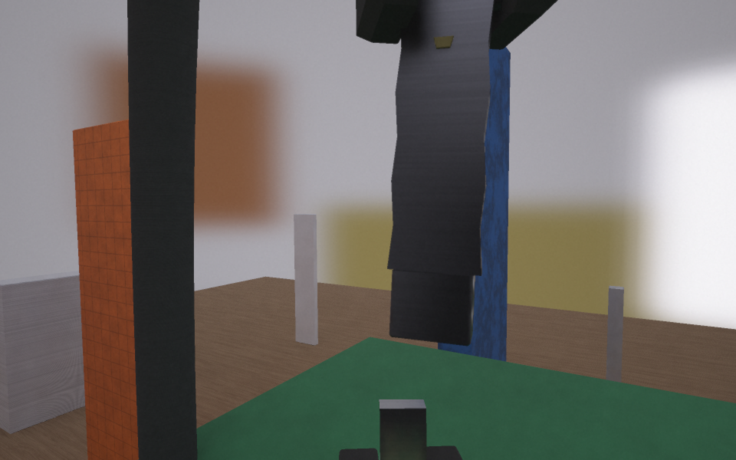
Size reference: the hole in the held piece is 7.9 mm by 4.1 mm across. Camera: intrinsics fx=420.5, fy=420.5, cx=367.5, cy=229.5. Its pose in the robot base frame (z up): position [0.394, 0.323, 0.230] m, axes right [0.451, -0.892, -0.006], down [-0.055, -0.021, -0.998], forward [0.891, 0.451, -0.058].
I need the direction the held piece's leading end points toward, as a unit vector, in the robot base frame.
[-0.08, 0.02, -1.00]
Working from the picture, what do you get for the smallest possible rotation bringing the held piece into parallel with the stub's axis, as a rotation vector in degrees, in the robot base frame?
[-3, -2, 0]
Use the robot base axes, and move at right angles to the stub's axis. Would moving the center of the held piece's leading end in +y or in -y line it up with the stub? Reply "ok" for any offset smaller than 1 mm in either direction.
+y
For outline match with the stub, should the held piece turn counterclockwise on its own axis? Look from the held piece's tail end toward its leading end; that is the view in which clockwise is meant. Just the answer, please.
Yes
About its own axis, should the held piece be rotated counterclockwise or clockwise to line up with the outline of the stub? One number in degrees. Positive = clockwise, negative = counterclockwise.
-16.1
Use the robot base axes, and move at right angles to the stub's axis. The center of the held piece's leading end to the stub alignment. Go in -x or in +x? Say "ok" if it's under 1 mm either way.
+x
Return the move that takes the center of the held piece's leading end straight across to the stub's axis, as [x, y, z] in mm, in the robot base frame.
[1.5, 5.6, -0.2]
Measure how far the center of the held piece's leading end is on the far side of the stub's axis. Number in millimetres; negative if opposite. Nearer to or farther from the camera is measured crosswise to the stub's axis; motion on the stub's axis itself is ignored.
-3.4
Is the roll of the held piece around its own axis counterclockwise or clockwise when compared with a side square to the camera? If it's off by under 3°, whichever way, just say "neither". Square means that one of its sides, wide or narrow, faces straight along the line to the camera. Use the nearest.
Clockwise
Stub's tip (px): [402, 403]
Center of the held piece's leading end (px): [431, 335]
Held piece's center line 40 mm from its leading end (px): [444, 73]
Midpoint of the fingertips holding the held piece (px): [450, 29]
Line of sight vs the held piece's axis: 76.7°
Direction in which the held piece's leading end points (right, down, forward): [-0.05, 1.00, 0.00]
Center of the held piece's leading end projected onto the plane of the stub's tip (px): [432, 414]
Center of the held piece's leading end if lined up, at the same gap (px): [401, 330]
